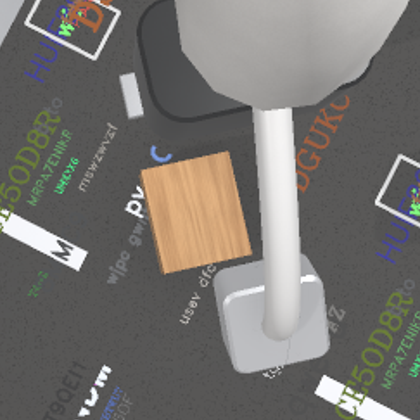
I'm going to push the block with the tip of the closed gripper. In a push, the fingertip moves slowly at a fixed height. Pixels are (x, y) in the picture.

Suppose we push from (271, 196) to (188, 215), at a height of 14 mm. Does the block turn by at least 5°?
No
